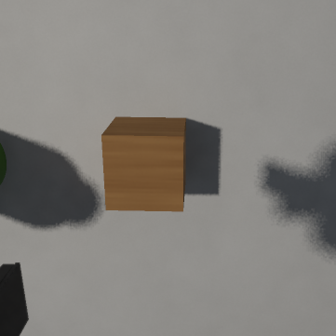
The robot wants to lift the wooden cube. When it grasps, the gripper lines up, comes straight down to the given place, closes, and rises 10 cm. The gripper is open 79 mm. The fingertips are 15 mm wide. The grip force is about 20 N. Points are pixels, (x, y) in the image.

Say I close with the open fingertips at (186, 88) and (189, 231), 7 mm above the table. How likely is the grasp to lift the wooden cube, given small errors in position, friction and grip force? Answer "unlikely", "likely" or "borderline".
likely
